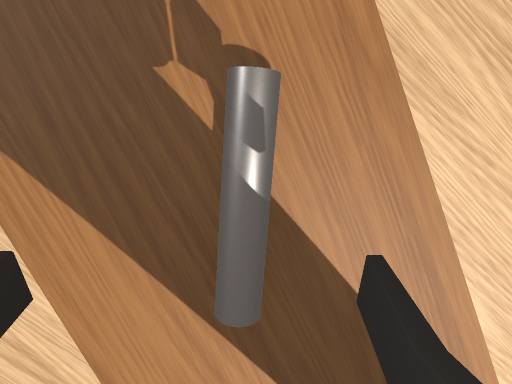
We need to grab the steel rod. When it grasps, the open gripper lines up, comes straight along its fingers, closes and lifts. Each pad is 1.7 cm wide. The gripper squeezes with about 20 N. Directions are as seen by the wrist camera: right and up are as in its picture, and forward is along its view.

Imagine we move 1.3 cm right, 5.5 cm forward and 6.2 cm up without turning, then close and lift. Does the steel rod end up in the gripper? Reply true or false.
false

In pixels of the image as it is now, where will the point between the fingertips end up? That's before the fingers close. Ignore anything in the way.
(245, 108)

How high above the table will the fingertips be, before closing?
2.7 cm

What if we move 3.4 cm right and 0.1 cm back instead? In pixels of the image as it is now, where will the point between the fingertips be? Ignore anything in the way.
(318, 279)

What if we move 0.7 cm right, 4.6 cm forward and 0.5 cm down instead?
(231, 260)

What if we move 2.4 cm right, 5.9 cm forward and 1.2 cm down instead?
(269, 269)

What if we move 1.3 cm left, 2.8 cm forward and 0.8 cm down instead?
(171, 278)

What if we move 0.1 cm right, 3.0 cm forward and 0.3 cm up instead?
(212, 248)

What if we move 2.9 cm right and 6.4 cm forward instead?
(280, 241)

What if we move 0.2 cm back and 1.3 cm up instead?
(191, 230)
